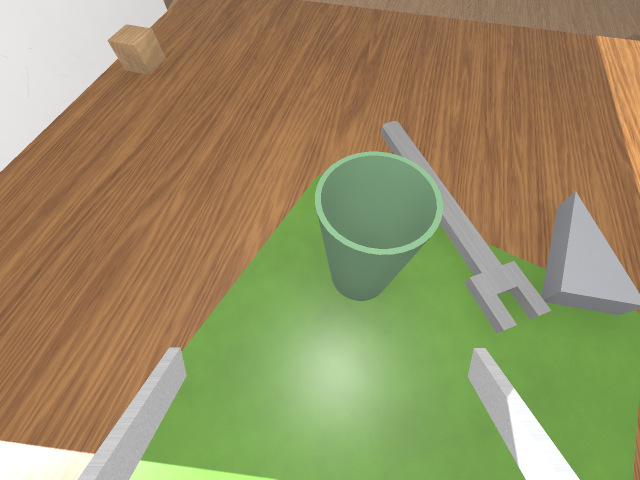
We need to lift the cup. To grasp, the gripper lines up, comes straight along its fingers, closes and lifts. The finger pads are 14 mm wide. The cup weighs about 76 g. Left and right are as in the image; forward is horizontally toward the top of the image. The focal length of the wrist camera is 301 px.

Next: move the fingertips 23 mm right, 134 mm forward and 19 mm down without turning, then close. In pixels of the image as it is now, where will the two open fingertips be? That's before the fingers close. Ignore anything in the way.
[276, 145] and [444, 143]

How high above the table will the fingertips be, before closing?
116 mm

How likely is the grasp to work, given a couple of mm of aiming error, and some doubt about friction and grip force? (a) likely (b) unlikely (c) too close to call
b
